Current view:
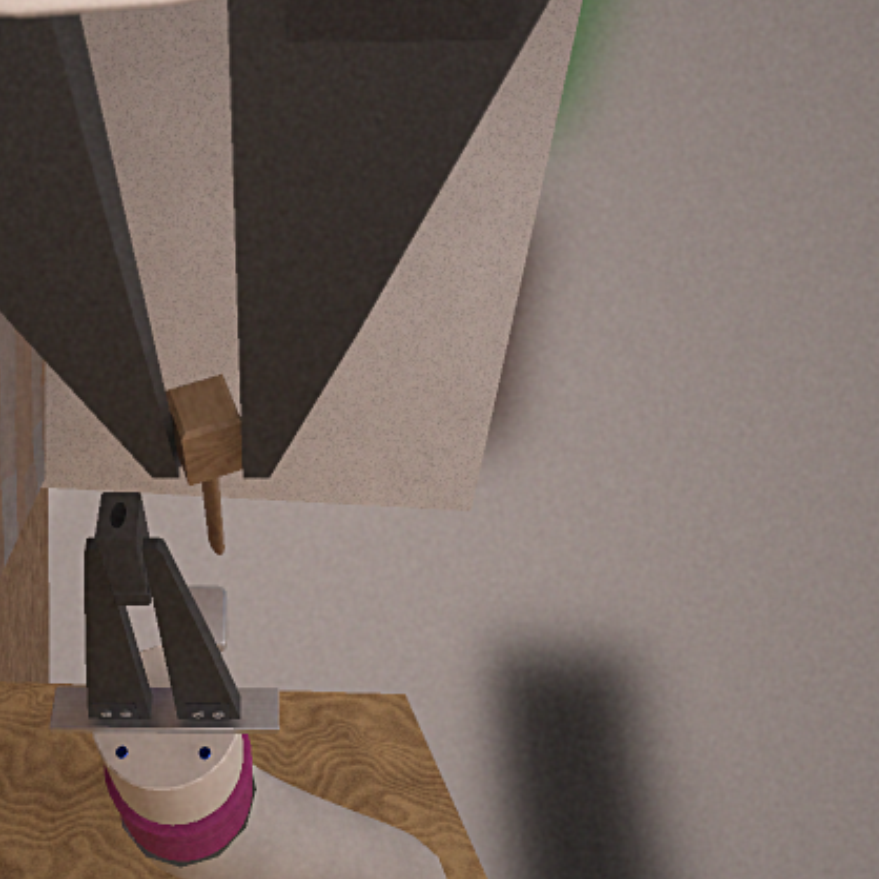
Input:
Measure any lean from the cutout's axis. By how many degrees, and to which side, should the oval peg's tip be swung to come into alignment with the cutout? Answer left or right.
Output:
2 degrees, left
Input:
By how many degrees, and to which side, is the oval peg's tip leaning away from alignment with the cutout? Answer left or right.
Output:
2 degrees, right
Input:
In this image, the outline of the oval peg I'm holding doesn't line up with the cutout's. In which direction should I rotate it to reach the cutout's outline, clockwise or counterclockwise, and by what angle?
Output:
Clockwise, 20°.
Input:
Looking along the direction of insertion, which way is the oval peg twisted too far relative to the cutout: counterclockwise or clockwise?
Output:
counterclockwise
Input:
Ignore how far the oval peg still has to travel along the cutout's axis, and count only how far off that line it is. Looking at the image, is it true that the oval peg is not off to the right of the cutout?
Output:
No
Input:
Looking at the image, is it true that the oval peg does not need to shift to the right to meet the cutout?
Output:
Yes
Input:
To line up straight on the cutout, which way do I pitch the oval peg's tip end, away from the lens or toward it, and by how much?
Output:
Toward the lens, 10°
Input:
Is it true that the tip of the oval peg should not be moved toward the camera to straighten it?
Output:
No
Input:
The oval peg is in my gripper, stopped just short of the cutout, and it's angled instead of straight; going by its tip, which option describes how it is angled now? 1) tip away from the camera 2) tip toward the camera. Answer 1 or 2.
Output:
1
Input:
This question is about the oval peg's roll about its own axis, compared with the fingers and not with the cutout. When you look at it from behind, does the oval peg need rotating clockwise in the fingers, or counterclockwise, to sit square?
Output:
clockwise
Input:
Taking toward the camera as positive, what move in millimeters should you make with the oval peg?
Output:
-18 mm
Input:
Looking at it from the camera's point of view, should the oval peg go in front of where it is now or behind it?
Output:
behind
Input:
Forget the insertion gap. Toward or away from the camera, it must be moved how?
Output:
Away from the camera
